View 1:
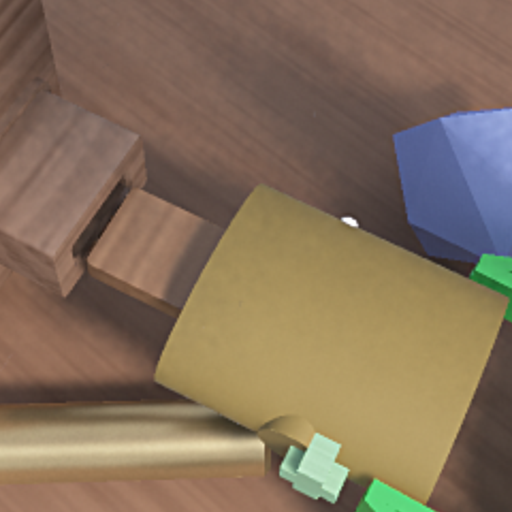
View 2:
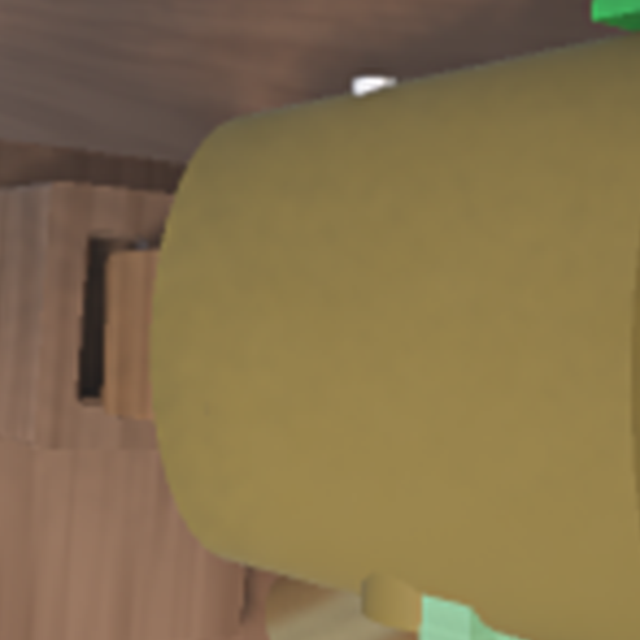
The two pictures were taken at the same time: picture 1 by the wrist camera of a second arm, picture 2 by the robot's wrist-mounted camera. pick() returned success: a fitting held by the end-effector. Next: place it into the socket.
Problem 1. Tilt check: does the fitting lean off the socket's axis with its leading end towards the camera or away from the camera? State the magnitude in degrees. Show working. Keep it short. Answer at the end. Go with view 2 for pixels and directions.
If it were straight, the fitting would be seen about 29° from end-on
It's seen about 32° from end-on
Its tail end leans 32 - 29 = 3° away from the camera, so its leading end points towards the camera
Final answer: Towards, 3 degrees

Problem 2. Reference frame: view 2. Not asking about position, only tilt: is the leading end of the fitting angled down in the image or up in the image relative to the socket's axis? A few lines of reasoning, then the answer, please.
Leading end at (126, 333)
50 mm back along its center line: (398, 342)
If it were straight, that would be at (376, 360)
The difference has a component of 20.8 px up in the image
At about 10.18 px/mm, that's 20.8 / 10.18 = 2.0 mm
Its tail end leans asin(2.0 / 50) = 2° that way, so its leading end points down in the image
Final answer: Down

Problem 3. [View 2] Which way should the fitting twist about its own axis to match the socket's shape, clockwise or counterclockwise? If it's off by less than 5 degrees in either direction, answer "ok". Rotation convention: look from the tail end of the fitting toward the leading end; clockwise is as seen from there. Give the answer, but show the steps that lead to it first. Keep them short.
Across its leading end, its midline runs from (123, 410) to (128, 257)
Matched to the socket, that would run from (122, 410) to (129, 257)
So it's rolled about 1° counterclockwise
Final answer: ok

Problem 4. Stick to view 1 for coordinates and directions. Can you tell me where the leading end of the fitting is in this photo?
(110, 229)

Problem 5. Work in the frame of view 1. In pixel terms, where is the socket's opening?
(102, 216)

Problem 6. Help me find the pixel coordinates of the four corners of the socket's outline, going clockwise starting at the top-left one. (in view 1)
(127, 171), (130, 187), (77, 262), (73, 246)

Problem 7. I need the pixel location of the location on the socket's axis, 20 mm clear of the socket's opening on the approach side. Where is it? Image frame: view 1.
(180, 254)

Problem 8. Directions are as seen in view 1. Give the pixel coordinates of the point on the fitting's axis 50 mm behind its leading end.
(313, 327)

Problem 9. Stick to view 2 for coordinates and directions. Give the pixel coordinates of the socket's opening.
(112, 319)

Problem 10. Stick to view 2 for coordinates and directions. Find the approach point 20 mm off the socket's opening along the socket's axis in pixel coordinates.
(191, 325)

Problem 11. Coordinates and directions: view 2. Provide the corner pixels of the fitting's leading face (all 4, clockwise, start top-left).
(107, 256), (148, 259), (143, 410), (102, 410)

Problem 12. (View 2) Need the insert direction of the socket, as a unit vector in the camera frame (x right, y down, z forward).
[-0.49, -0.04, 0.87]

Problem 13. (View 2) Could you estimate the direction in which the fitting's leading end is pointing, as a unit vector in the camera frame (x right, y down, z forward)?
[-0.54, -0.01, 0.84]

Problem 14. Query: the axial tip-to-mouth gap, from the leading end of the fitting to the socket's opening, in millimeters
3.1 mm

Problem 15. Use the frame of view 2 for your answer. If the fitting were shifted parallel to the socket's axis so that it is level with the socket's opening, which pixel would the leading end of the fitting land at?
(114, 332)

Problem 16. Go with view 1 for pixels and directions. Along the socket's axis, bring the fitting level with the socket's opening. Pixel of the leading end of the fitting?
(98, 223)
